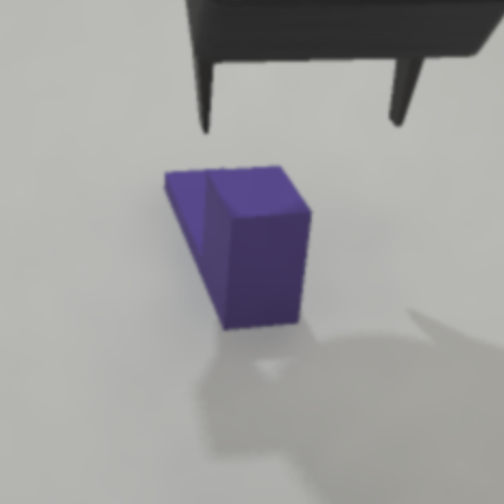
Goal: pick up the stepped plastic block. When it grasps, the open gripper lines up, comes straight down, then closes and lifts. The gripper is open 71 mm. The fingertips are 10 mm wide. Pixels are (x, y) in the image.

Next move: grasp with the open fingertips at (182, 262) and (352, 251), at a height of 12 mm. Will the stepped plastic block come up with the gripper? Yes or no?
Yes
